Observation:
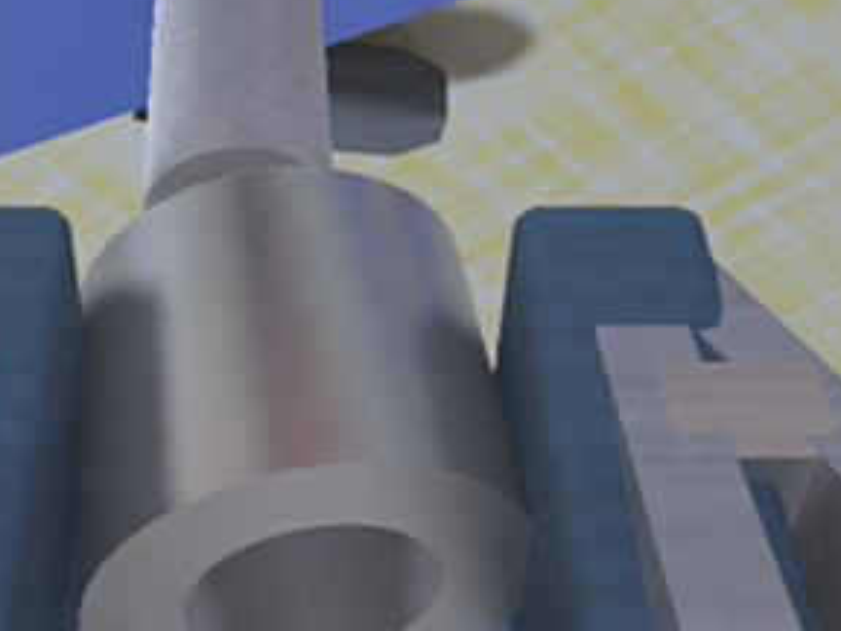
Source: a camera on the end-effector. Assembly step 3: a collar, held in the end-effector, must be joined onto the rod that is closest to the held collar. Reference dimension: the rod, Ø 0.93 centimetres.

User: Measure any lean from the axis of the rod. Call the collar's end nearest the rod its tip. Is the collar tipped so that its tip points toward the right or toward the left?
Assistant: Its tip points toward the left.

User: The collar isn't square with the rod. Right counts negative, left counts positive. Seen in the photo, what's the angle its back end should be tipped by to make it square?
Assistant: 6°

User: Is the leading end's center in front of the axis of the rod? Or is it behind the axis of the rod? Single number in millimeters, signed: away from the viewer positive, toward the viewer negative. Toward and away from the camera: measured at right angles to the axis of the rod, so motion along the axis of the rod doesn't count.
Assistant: -0.5

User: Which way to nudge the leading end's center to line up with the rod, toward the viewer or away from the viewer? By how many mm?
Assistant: away, 0.5 mm

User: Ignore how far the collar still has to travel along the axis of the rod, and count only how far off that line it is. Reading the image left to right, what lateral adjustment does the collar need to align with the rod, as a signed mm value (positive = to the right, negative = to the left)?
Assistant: -1.4 mm

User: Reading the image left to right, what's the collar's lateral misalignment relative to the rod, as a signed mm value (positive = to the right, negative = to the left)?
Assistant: +1.4 mm
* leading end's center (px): [271, 294]
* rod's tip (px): [239, 213]
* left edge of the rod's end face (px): [142, 216]
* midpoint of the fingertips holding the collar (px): [292, 347]
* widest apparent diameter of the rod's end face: 193 px
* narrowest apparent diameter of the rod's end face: 126 px
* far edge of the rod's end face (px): [240, 274]
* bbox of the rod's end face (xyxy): [143, 148, 335, 274]
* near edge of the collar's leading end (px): [270, 163]
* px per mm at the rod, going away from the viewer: 13.7
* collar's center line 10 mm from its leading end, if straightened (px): [277, 516]
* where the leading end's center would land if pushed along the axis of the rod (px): [269, 206]
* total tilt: 6 degrees
